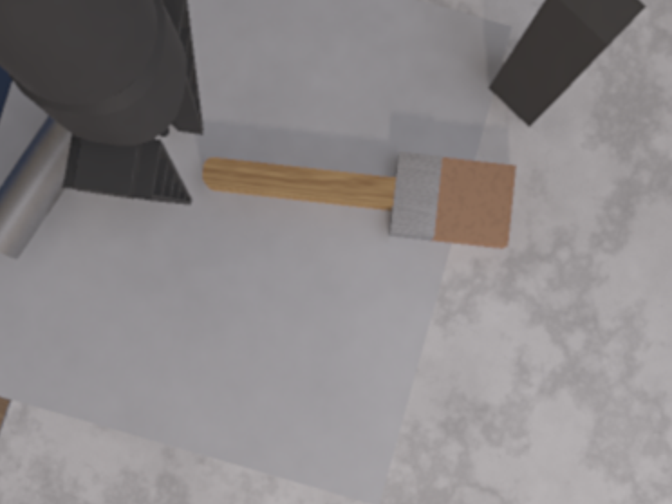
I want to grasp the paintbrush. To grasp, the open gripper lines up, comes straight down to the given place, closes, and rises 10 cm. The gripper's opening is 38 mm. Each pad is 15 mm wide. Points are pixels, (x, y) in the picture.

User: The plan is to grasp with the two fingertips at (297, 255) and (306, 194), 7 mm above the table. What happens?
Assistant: A finger hits the paintbrush on the way in.
